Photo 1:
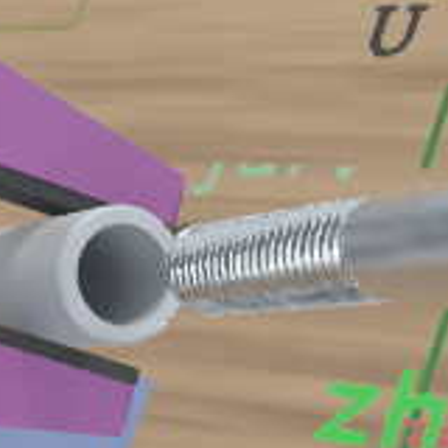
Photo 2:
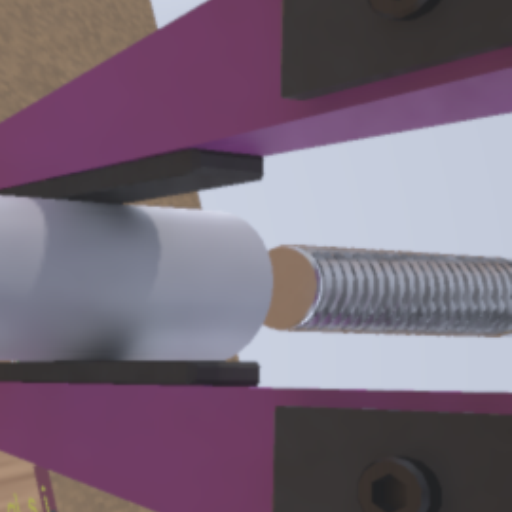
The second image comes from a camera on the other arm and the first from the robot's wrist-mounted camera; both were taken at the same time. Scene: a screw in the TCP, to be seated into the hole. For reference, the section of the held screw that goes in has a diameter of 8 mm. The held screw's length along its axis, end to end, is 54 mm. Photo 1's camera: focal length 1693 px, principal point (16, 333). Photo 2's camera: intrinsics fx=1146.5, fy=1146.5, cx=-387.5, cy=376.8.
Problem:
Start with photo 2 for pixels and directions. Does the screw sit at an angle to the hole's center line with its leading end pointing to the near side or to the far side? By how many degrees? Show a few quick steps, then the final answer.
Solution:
Leading end at (280, 287)
20 mm back along its center line: (437, 294)
If it were straight, that would be at (437, 294)
The difference has a component of 0.0 px to the near side
At about 10.37 px/mm, that's 0.0 / 10.37 = 0.0 mm
Its rear end leans asin(0.0 / 20) = 0° that way
So: 0°
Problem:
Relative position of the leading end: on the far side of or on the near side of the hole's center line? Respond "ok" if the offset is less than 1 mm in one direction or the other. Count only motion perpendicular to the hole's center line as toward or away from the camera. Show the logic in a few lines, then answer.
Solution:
Photo 2: leading end at (280, 287), hole at (210, 288)
Photo 1: leading end at (203, 269), hole at (123, 274)
Let g be the gap along the axis, d the offset away from photo 2's camera, and s the offset downward in photo 2
s ≈ -0.3 mm
In photo 2 it looks 5.6 mm out along the axis: 0.69 g - 0.72 d = 5.6
In photo 1 it looks 6.9 mm out along the axis: 0.43 g + 0.86 d - 0.27 s = 6.9
Solving: g = 10.8 mm, d = 2.5 mm
So: far side
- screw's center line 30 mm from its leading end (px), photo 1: (404, 245)
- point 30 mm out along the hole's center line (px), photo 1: (294, 252)
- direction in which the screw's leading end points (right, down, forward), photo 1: [-0.37, 0.02, 0.93]
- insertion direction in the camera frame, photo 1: [-0.37, 0.02, 0.93]
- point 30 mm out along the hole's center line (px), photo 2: (458, 298)
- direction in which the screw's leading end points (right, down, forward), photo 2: [-0.95, -0.01, -0.32]
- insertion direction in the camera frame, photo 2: [-0.95, -0.01, -0.32]
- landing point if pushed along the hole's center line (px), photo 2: (187, 283)
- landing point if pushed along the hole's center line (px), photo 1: (148, 276)
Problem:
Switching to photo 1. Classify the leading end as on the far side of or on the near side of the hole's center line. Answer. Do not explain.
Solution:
far side
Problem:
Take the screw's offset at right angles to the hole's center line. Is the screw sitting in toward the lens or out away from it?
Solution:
out
